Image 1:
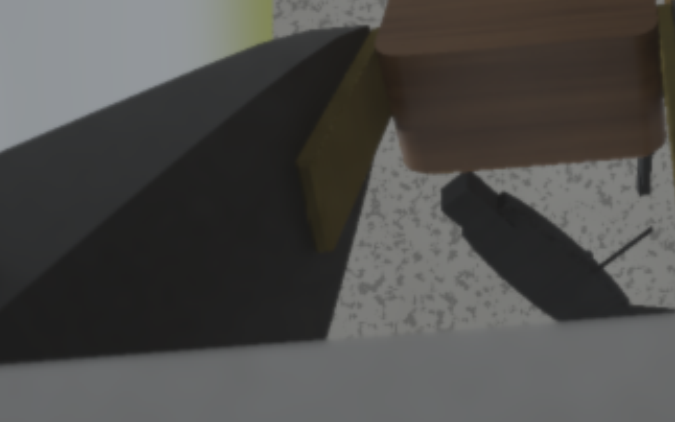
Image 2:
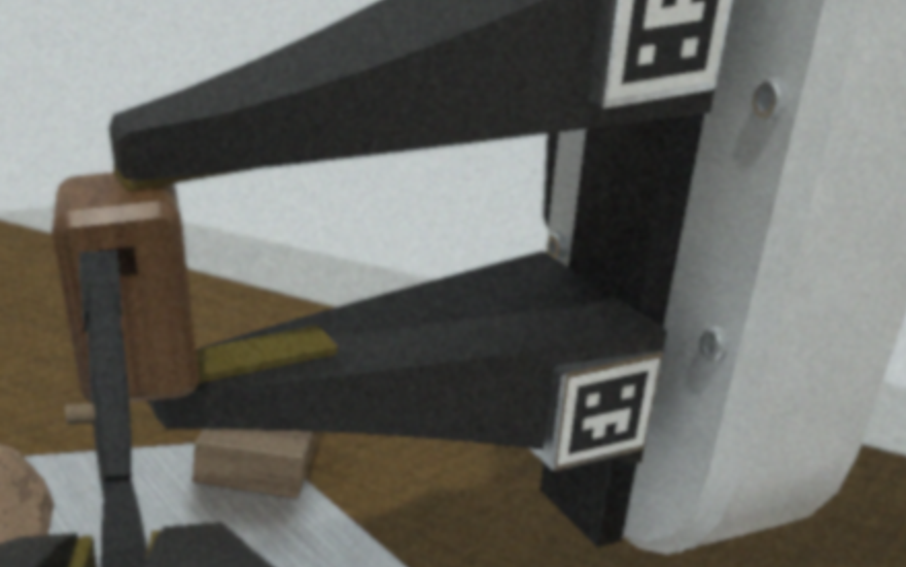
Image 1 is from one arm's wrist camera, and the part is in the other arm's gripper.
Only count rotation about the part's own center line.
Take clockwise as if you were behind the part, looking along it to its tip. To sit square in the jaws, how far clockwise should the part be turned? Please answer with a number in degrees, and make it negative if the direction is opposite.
-10.0

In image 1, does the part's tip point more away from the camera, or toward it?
Toward
